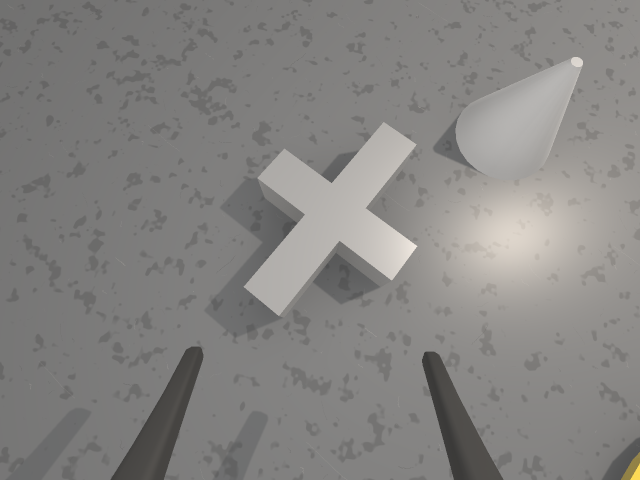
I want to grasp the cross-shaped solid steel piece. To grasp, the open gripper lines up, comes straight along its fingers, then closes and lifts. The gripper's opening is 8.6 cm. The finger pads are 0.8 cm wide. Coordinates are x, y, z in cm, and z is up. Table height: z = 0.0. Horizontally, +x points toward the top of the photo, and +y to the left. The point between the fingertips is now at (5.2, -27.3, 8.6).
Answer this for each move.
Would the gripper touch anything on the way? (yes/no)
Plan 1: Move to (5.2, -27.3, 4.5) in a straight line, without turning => no
